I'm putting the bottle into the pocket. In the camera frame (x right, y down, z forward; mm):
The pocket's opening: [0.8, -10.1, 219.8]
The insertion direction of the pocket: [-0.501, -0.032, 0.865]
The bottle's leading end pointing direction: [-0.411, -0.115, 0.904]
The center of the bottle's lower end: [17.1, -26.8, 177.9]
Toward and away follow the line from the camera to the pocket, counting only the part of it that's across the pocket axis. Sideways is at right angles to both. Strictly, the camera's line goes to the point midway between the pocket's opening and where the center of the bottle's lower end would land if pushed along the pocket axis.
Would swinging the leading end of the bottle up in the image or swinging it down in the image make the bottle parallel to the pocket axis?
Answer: down

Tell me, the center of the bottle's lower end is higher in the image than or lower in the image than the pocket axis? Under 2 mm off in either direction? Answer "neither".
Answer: higher

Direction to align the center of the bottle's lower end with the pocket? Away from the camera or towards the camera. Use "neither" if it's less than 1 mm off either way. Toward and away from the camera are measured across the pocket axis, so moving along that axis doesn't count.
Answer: away

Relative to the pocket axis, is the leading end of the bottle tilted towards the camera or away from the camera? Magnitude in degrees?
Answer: 6.1° away
